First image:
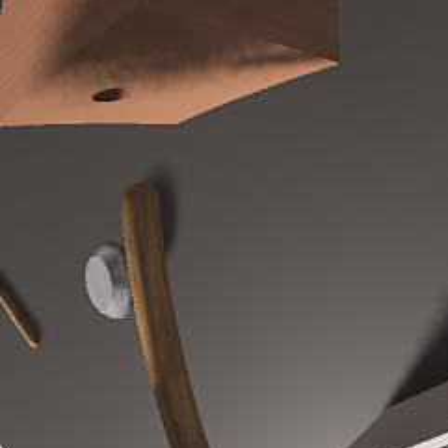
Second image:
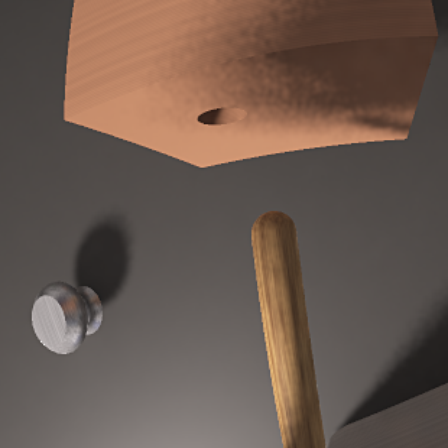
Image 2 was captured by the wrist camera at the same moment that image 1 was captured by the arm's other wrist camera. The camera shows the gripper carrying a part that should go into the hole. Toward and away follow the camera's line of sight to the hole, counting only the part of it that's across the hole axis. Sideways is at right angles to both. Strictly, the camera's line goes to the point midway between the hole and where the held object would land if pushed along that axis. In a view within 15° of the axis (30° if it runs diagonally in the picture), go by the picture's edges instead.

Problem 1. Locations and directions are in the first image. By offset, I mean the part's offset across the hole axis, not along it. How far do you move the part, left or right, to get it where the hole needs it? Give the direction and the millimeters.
4.2 mm left
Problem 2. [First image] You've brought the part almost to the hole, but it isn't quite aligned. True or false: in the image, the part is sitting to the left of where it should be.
False
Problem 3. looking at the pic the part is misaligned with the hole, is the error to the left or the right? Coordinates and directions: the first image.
to the right
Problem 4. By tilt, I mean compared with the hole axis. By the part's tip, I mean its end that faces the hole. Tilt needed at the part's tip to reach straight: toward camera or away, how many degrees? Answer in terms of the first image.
Toward, 4°
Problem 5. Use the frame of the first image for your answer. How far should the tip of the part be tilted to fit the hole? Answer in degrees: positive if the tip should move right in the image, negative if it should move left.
-3°
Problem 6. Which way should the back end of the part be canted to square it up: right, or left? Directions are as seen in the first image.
It should be canted right.
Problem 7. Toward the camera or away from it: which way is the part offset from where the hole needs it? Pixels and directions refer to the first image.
Toward
